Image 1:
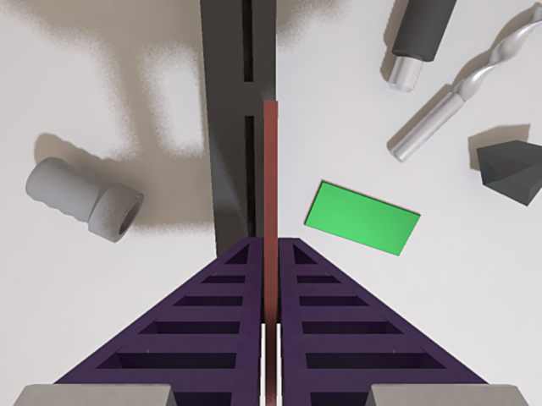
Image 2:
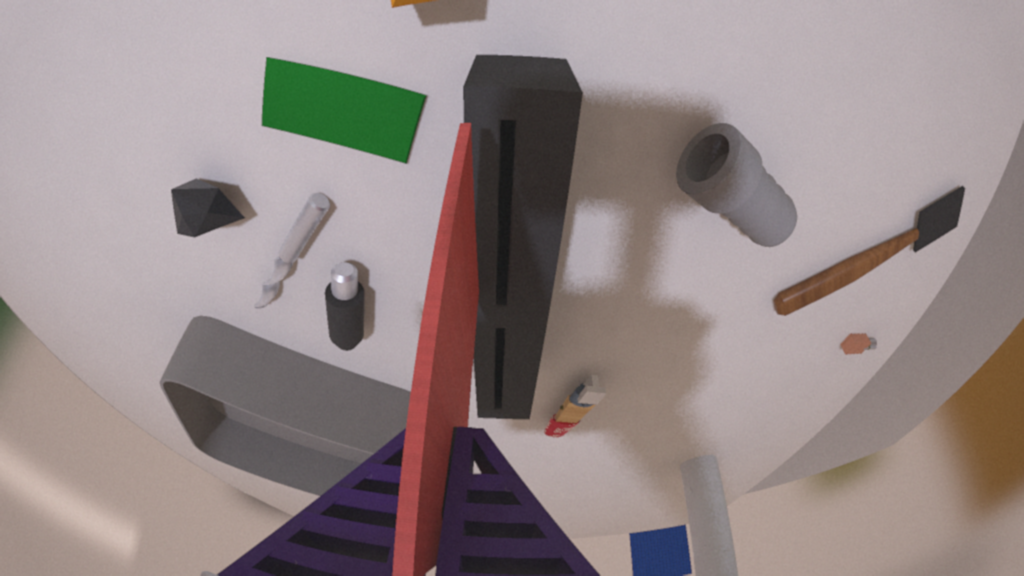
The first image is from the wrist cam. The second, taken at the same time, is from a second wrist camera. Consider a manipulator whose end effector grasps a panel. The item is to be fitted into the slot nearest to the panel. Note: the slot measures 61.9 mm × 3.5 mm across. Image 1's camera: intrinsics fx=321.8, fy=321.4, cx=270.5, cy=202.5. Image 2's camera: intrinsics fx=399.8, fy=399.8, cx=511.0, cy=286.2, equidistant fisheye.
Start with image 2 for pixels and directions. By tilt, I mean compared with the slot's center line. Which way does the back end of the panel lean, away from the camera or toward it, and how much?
Away from the camera, 11 degrees.

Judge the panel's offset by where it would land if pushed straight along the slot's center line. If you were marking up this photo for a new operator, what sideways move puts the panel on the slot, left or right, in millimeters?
Right, 8.5 mm

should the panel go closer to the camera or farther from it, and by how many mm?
farther from the camera, 4.9 mm
